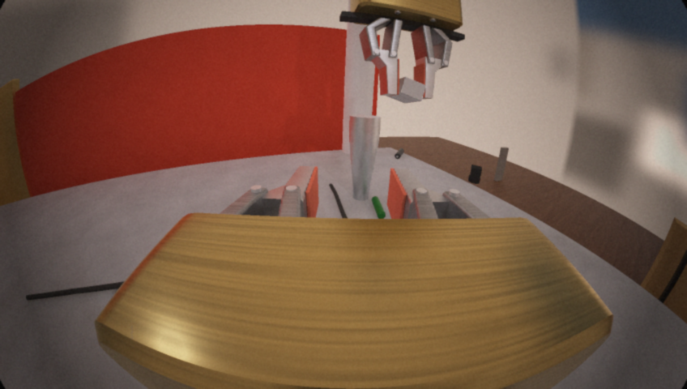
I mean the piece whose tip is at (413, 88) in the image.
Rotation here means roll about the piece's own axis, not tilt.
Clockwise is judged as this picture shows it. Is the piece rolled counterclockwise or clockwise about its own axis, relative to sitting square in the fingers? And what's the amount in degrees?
Clockwise, 16 degrees

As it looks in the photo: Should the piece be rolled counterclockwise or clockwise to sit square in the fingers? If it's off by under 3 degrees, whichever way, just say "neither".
Counterclockwise

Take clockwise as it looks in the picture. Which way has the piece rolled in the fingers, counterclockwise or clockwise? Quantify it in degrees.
Clockwise, 16 degrees
